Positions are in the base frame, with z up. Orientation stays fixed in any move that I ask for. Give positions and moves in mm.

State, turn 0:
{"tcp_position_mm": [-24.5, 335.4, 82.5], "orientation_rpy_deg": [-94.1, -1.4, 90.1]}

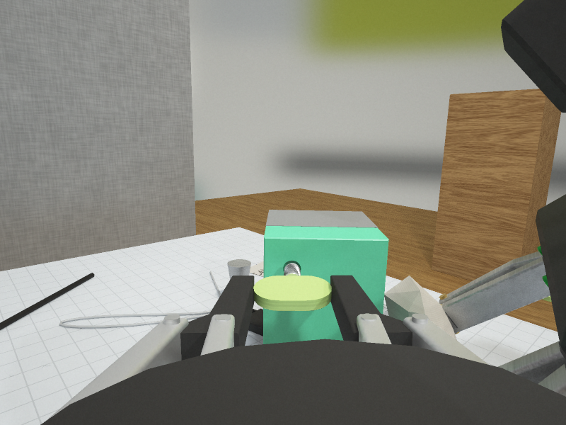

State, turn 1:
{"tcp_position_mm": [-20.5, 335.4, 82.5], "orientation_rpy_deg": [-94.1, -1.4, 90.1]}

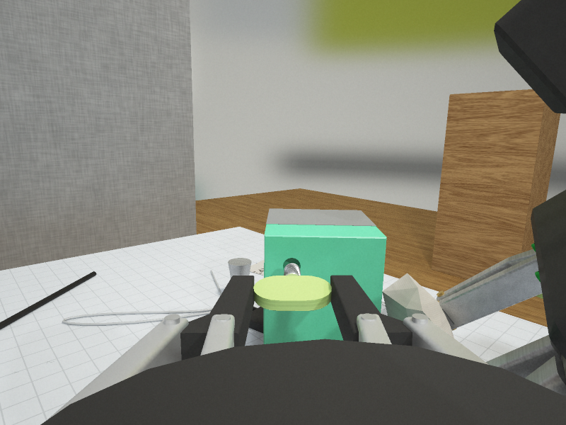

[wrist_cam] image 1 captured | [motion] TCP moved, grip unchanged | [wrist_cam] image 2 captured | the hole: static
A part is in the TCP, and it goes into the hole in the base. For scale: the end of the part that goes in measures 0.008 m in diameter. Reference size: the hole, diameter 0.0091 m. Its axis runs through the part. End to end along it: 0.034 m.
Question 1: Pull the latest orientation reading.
[-94.1, -1.4, 90.1]
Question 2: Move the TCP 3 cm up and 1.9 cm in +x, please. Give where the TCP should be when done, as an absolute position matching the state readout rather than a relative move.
[-1.5, 335.4, 112.5]
